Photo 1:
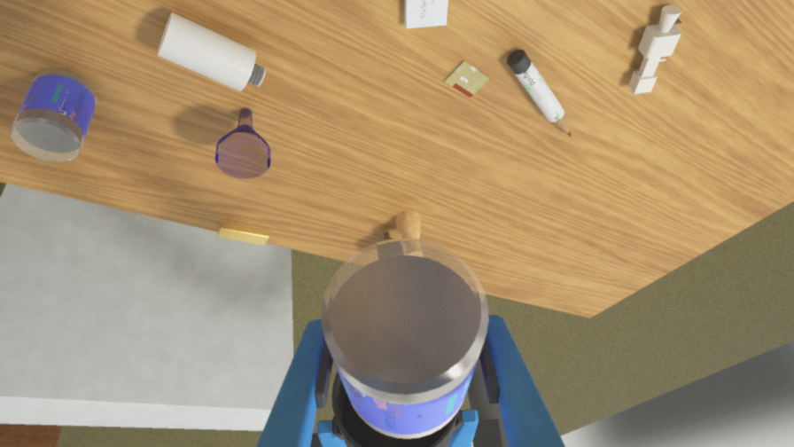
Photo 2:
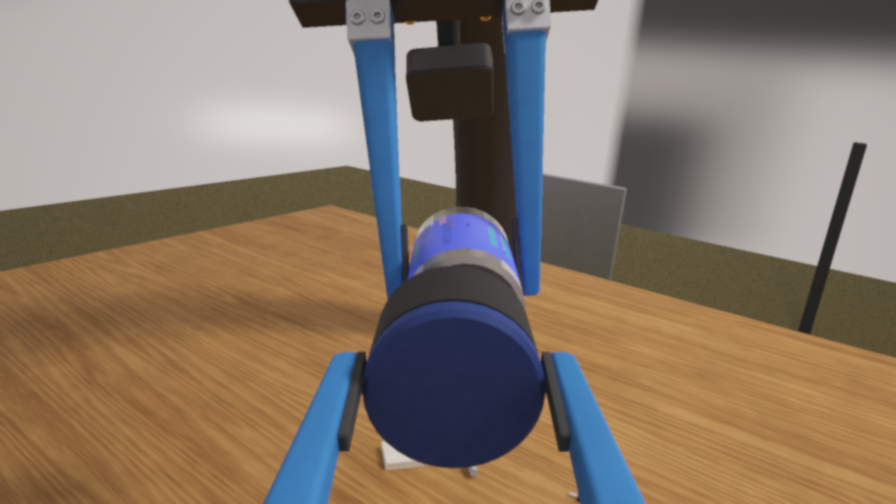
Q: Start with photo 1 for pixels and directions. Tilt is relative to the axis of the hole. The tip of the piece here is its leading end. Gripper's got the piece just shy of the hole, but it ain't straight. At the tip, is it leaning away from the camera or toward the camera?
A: Away

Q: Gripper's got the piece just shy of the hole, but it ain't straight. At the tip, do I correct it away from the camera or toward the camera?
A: Toward

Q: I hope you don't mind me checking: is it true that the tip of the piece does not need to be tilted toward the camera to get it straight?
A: No

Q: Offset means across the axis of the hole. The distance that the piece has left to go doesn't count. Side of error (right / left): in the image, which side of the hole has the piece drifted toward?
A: Right

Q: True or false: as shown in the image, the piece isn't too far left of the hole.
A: True

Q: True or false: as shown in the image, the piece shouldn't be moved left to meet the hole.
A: False
